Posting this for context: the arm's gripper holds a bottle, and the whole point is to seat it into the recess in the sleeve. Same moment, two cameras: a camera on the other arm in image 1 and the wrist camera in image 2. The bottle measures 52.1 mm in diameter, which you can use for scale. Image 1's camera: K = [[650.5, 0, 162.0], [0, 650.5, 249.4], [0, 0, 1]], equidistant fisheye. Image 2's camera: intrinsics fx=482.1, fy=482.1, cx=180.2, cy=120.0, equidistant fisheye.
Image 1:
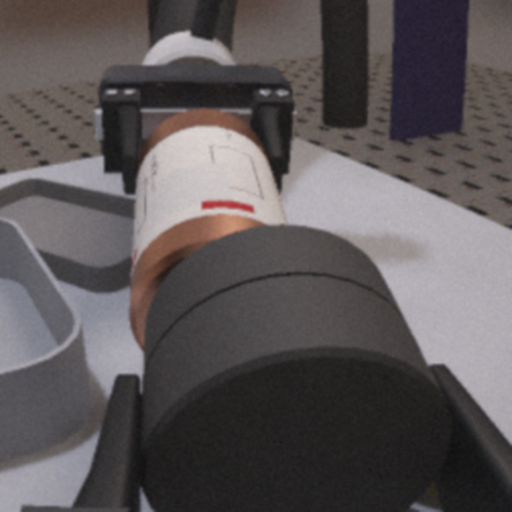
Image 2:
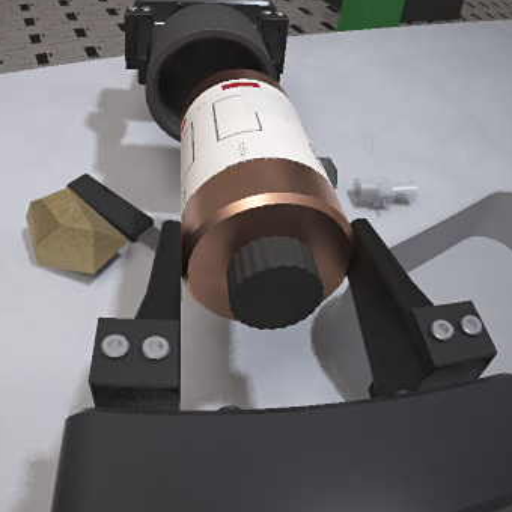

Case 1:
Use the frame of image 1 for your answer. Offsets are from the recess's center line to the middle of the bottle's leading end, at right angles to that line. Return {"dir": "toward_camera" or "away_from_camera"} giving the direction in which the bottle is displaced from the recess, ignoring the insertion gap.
{"dir": "away_from_camera"}
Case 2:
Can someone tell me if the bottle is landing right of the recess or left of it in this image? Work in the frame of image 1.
It's landing left of it.
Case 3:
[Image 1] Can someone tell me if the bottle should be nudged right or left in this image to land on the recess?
It should be nudged right.
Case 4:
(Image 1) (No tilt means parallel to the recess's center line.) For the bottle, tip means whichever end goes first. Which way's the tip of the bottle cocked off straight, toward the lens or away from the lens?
Away
